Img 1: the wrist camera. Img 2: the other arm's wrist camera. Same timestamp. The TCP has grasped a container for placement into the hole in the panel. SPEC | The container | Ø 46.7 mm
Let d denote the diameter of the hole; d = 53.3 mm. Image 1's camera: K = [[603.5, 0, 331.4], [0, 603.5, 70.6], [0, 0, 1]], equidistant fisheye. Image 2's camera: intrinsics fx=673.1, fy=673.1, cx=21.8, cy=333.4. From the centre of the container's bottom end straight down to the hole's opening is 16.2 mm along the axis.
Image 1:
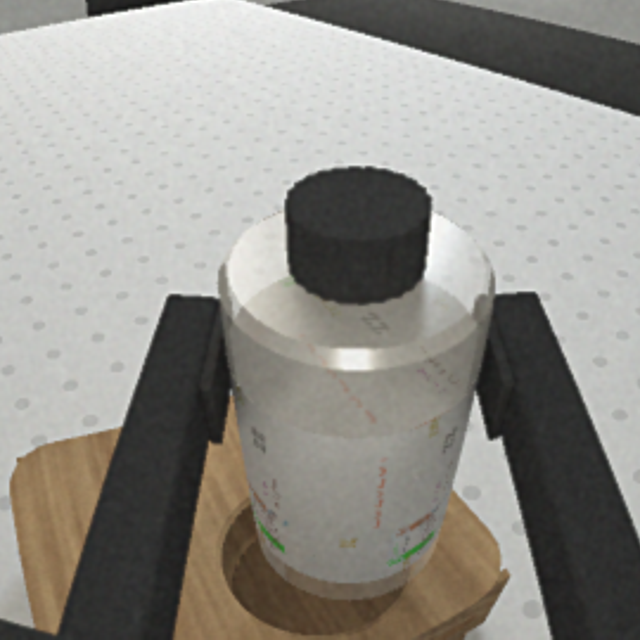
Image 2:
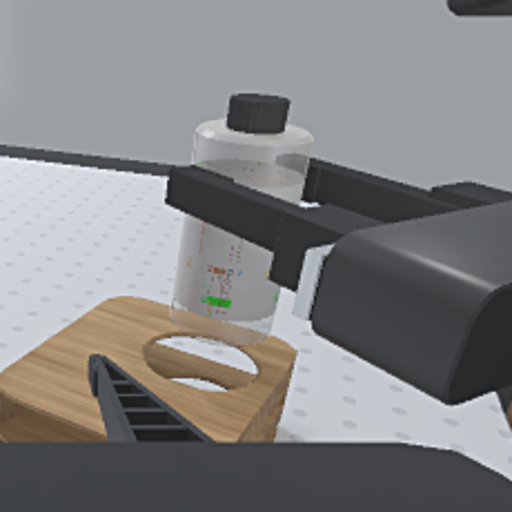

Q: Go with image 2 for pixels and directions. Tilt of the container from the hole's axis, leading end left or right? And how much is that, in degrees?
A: 0.0°
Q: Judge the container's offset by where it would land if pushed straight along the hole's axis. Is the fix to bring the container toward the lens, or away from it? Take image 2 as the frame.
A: Toward the lens, 6.2 mm.
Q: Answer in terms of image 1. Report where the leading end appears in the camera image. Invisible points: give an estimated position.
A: [348, 526]
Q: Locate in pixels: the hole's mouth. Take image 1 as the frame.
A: [316, 552]
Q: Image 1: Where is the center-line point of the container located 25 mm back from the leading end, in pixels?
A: [350, 478]
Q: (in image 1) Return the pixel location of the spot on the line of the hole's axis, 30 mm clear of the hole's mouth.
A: [314, 502]
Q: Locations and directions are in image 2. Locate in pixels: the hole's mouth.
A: [200, 358]
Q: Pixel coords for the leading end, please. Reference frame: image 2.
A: [219, 325]
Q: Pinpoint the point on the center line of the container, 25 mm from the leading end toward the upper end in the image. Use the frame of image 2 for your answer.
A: [227, 276]
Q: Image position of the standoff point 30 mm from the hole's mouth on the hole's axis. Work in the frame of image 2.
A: [210, 302]
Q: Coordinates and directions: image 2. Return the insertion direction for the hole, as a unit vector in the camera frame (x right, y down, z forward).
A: [-0.02, 0.88, 0.47]
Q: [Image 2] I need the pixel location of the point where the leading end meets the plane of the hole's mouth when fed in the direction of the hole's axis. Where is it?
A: [213, 354]
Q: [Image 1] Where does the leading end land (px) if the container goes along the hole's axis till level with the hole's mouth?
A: [347, 551]
